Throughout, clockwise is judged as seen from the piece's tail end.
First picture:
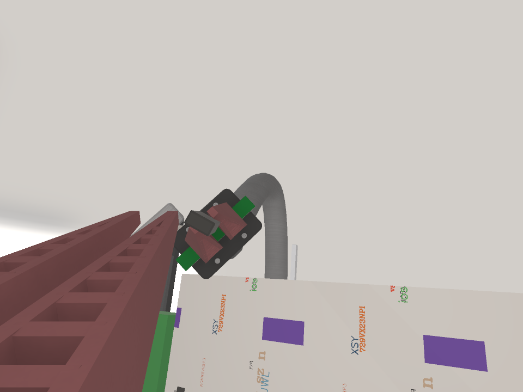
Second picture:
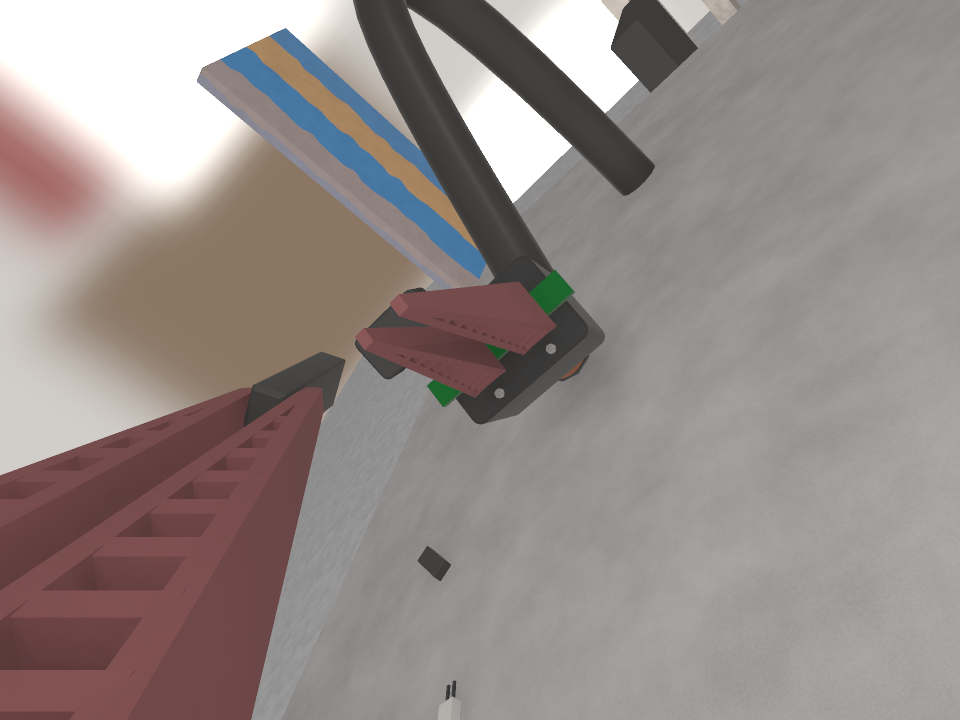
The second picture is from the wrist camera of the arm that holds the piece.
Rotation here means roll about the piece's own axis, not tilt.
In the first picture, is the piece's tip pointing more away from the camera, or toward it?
toward

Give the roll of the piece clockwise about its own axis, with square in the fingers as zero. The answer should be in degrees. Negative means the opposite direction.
+18

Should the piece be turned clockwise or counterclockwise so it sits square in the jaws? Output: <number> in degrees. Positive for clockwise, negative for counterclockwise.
-18
